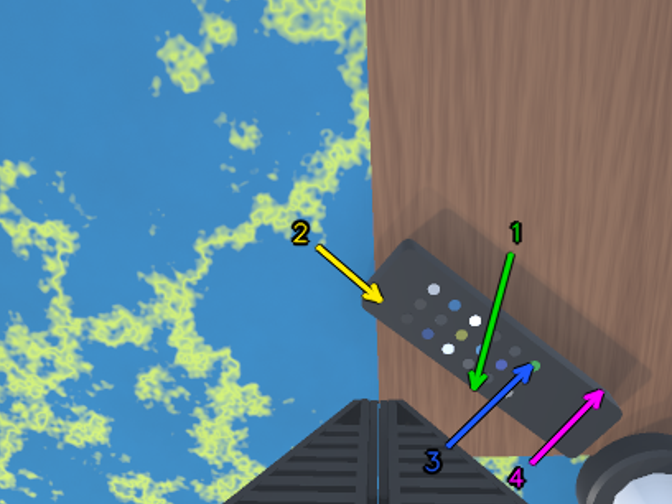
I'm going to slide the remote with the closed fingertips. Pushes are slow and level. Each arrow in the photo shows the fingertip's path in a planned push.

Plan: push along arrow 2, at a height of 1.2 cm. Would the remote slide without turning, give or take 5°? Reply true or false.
true
